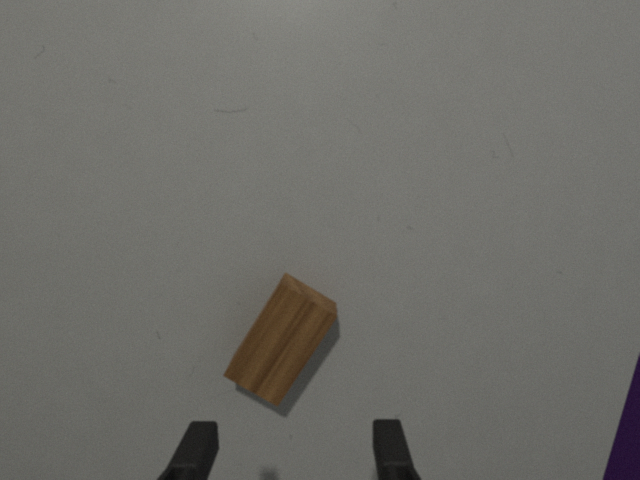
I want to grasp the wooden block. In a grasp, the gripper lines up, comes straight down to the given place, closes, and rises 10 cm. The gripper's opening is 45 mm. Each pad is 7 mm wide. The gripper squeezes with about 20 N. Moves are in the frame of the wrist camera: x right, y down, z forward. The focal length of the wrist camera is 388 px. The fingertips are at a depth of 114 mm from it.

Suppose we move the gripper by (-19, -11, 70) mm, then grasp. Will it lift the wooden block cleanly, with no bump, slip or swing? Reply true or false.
false
